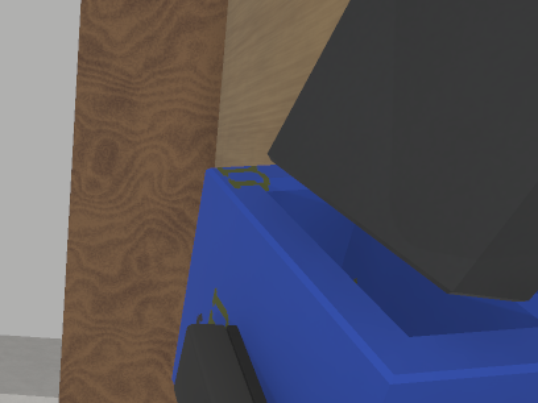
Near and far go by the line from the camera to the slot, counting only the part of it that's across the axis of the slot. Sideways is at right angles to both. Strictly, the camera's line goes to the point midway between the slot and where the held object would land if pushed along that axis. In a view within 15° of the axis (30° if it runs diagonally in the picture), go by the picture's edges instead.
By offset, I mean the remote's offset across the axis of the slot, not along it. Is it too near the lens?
Yes
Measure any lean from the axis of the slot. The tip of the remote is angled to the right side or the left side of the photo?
It is angled to the left side.
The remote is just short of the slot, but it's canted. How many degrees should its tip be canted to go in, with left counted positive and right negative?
-13.8°
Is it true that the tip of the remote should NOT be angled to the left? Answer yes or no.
yes
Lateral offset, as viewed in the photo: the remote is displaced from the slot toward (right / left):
Left
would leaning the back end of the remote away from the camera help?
no
